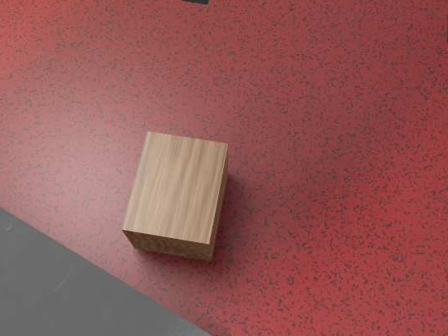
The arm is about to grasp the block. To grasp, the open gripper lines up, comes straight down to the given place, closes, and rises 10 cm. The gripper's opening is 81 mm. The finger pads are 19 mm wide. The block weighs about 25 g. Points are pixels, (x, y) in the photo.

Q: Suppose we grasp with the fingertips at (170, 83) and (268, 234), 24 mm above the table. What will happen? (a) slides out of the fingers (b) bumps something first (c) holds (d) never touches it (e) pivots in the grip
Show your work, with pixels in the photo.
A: Way in: clear.
The fingers overlap it by 4 mm from their tips.
They meet a corner or a slope.
That's too steep for friction to hold.
Answer: a
